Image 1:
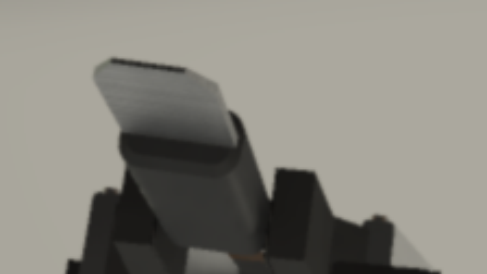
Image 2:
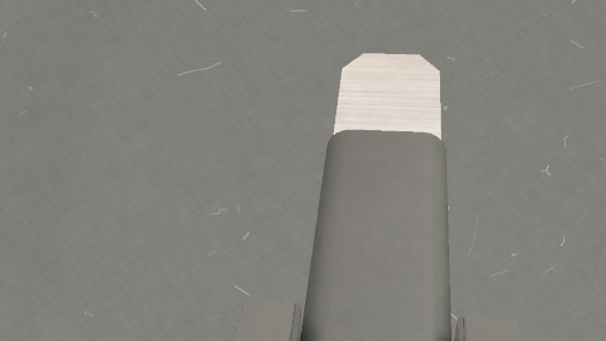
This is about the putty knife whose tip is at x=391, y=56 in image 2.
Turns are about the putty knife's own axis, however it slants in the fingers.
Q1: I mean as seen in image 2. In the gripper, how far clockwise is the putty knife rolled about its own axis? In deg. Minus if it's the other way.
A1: -2.4
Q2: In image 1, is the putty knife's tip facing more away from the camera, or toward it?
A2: Toward
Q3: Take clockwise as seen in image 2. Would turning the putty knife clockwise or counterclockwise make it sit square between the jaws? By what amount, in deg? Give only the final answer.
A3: Clockwise, 2.4 degrees
